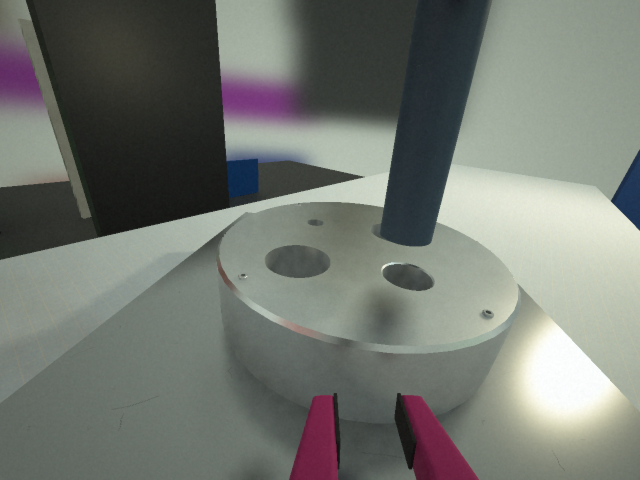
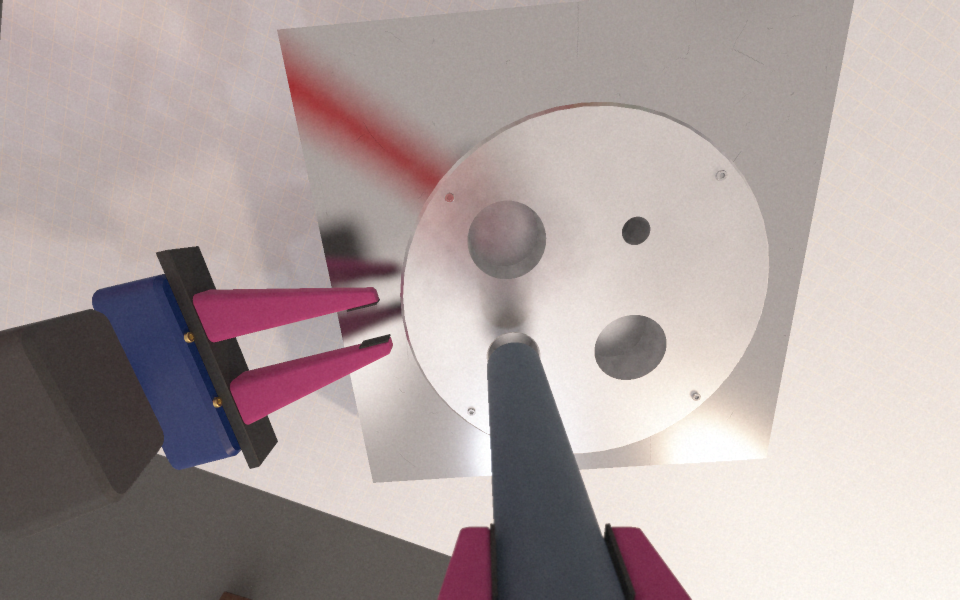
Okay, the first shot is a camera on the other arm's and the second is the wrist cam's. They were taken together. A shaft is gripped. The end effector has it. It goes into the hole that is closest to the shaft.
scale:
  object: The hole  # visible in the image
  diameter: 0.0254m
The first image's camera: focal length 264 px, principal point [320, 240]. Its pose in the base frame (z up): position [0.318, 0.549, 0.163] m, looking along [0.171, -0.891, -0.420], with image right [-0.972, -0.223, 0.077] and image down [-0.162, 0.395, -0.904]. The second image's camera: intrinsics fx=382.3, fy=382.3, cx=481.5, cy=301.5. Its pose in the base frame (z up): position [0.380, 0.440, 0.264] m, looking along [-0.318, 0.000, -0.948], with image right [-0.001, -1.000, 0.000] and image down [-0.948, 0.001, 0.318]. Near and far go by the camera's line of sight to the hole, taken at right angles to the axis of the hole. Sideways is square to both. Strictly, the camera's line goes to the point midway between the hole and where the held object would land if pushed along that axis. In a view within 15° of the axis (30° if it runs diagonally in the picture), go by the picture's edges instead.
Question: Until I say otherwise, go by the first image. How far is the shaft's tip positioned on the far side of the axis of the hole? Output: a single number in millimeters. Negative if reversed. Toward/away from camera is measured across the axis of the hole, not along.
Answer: -2.5
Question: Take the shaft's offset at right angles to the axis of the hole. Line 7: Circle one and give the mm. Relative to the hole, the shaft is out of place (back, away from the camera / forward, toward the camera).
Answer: Forward, toward the camera, 2.5 mm
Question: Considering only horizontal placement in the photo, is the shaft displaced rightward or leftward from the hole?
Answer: It's displaced leftward.
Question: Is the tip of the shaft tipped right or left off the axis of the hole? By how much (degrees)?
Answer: right, 1 deg
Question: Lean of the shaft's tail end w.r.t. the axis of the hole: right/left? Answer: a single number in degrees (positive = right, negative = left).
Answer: -1
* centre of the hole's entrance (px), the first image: [407, 275]
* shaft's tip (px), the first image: [405, 235]
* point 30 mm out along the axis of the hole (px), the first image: [421, 221]
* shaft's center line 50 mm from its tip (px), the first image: [428, 121]
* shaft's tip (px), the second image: [514, 367]
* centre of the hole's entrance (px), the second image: [513, 356]
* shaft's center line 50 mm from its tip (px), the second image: [528, 441]
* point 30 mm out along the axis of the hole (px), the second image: [519, 388]
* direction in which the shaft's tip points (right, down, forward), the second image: [-0.01, -0.30, 0.96]
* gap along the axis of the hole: 22.1 mm
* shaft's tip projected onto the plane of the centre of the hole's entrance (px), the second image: [510, 346]
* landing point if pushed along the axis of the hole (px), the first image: [396, 274]
